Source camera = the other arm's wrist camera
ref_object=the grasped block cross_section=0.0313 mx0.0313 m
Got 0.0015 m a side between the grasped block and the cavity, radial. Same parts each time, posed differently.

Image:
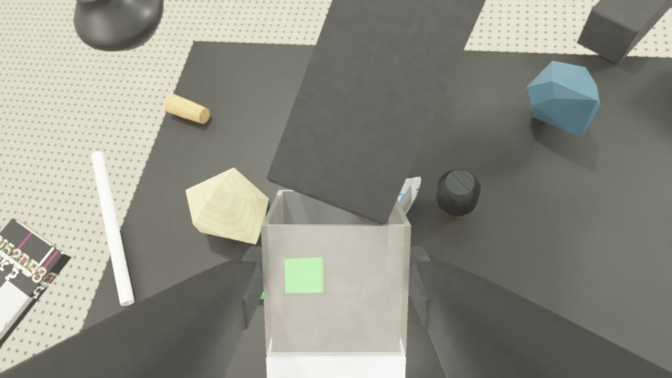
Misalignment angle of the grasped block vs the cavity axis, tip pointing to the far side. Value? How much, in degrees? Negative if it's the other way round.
+1

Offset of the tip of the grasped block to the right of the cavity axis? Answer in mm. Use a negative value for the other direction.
-2.3

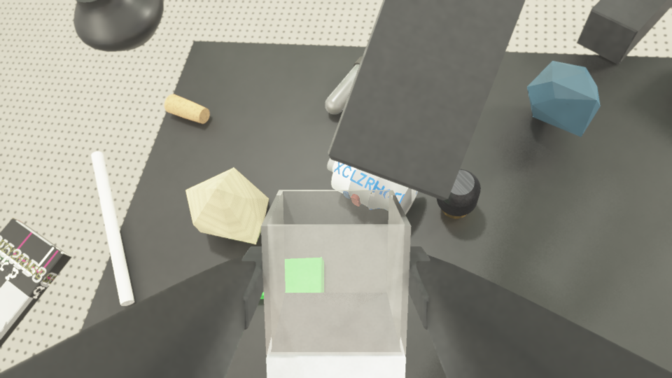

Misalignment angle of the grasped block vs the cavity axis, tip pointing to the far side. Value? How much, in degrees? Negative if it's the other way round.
-10

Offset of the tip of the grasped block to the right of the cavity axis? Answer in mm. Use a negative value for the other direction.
+12.3

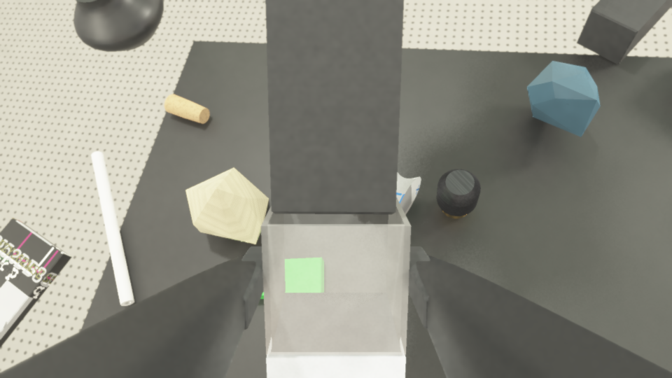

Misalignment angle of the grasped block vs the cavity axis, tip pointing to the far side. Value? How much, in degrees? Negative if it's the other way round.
0

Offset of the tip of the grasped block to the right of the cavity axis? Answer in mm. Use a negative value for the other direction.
-0.6

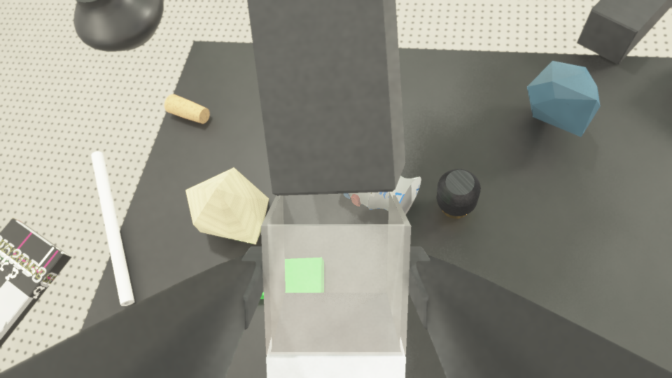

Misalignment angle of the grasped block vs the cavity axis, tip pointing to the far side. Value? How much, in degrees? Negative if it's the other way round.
0

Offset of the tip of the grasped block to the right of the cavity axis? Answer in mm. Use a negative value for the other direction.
+2.5

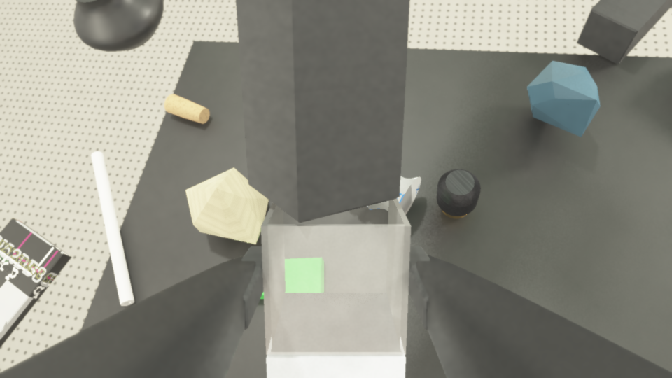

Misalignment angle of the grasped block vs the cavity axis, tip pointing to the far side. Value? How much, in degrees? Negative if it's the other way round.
+7

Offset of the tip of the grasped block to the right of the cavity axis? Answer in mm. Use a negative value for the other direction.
-4.1

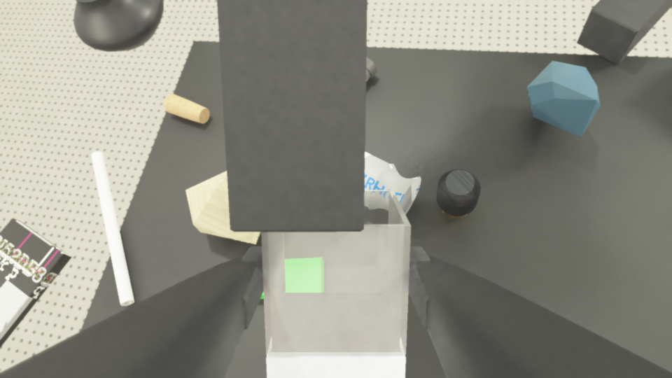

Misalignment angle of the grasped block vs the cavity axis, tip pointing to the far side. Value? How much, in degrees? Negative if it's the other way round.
0

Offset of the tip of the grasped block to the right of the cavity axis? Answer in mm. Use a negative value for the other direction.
-9.6

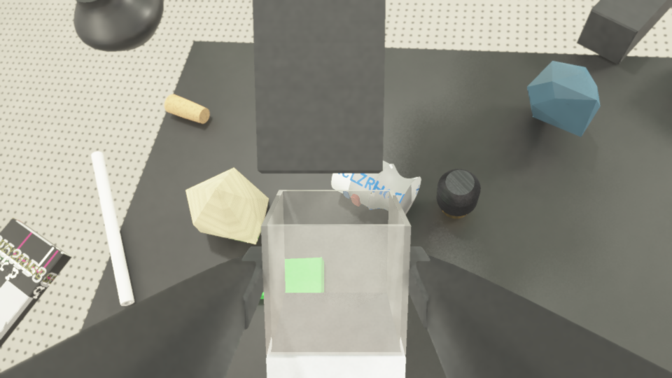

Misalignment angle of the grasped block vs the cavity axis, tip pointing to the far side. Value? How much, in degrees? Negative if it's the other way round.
-4

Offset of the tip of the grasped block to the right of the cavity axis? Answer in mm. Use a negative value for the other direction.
-3.9
